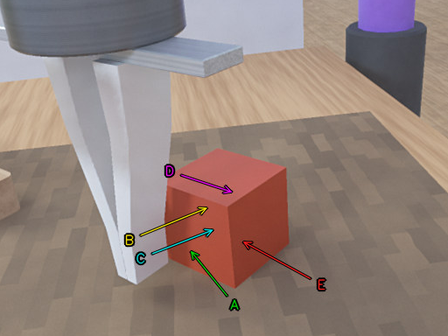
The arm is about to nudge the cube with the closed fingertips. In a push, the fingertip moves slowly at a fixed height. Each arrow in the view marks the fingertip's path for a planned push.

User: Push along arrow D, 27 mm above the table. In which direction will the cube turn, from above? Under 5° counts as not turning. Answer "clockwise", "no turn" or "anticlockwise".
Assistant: clockwise
